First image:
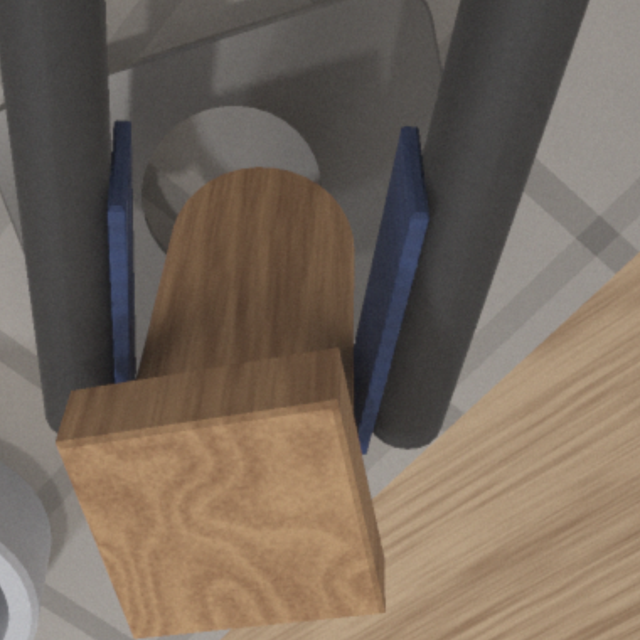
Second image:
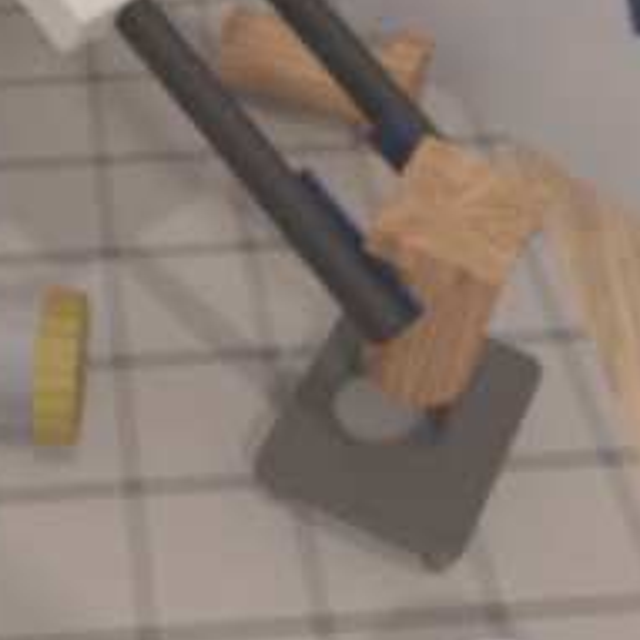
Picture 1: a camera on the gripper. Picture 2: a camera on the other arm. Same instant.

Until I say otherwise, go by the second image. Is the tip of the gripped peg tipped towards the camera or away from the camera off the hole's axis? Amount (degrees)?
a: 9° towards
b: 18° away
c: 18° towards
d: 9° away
d
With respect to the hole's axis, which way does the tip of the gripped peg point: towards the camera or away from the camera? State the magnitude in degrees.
away, 9°
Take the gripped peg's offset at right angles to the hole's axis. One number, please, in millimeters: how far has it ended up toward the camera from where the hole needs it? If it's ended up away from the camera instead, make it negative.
-2 mm
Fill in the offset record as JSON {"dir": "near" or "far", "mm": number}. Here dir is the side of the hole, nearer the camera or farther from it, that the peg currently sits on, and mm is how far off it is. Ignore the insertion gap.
{"dir": "far", "mm": 2}
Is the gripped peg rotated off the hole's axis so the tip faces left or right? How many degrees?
left, 3°
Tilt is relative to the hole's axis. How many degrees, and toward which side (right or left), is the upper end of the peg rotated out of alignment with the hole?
3° to the right
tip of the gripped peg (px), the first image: [261, 252]
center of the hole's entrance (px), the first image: [231, 196]
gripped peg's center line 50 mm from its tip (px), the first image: [227, 516]
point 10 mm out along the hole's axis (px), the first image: [233, 223]
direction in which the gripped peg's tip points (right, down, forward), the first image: [0.13, -0.63, 0.77]
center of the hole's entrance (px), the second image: [391, 408]
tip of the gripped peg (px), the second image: [417, 357]
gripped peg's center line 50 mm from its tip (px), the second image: [459, 213]
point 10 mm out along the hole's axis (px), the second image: [397, 377]
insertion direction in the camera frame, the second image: [0.01, 0.78, 0.63]
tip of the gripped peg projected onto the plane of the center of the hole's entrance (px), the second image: [408, 404]
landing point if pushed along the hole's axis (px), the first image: [256, 210]
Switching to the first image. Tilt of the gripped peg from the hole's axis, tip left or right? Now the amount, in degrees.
right, 7°
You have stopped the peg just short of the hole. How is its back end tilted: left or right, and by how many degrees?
Left, 7°
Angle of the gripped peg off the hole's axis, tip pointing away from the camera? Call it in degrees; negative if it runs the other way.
-6
